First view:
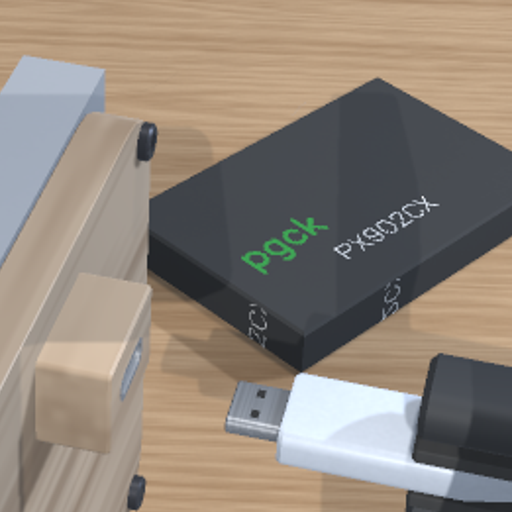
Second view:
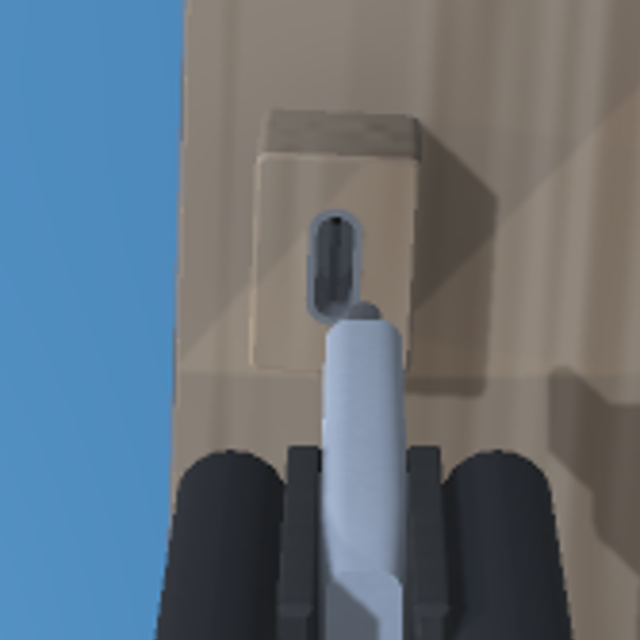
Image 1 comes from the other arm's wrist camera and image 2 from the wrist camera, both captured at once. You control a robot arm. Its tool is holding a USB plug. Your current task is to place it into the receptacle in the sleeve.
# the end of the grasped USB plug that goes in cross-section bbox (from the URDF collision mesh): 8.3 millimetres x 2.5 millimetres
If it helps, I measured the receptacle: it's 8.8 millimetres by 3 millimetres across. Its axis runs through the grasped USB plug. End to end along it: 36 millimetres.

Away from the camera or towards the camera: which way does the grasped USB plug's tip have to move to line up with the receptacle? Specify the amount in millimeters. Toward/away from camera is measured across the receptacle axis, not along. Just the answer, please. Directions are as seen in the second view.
0 mm
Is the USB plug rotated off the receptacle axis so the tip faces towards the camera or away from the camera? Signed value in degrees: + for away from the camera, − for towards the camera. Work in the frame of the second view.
0
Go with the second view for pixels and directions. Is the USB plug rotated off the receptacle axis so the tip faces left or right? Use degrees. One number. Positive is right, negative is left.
-1
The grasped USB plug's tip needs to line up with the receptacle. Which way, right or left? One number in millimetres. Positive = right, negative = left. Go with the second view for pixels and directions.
-3
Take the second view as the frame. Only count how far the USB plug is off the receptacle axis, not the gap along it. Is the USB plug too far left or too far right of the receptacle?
right
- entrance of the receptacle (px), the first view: [131, 369]
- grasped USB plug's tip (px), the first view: [231, 405]
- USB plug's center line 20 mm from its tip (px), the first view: [389, 437]
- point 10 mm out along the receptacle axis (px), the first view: [209, 384]
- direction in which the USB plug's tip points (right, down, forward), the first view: [-0.97, -0.17, 0.14]
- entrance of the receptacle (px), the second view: [334, 267]
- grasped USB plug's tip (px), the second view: [364, 351]
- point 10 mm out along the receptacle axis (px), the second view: [330, 326]
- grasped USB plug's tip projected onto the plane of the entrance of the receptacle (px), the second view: [366, 272]
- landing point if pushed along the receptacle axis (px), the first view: [130, 386]
